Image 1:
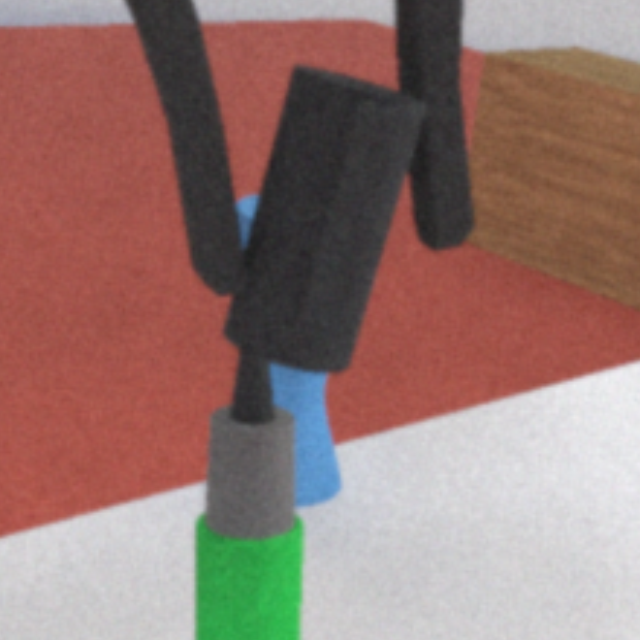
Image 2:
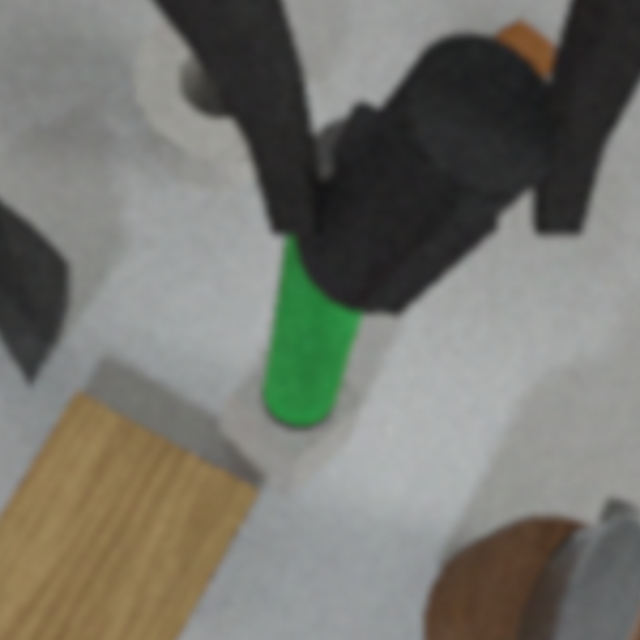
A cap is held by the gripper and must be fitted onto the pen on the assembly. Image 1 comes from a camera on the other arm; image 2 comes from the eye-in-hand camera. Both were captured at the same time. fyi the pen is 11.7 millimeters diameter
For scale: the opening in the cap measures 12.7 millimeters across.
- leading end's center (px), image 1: (285, 350)
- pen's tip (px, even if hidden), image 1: (253, 345)
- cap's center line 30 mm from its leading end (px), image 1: (360, 84)
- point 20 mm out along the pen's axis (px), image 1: (257, 185)
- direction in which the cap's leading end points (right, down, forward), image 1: [-0.27, 0.93, 0.26]
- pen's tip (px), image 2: (364, 114)
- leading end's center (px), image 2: (359, 250)
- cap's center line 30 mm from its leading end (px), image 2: (486, 111)
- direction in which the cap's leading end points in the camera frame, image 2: [-0.40, 0.20, 0.89]
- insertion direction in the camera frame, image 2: [-0.17, 0.23, 0.96]
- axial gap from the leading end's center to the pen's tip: 5.7 mm
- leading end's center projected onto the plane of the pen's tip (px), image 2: (353, 272)
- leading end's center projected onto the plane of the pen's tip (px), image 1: (284, 399)
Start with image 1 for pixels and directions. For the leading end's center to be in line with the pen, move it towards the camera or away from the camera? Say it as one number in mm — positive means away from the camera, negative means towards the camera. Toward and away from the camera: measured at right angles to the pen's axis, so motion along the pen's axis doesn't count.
18.9
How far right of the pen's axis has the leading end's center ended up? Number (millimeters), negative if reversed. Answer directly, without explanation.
3.7
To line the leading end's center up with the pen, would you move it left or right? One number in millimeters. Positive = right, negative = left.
-3.7
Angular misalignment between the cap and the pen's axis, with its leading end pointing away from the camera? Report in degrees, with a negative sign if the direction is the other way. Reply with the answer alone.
-3
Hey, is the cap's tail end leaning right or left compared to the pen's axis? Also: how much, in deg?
right, 14°
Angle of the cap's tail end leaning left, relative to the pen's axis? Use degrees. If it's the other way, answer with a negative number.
-14
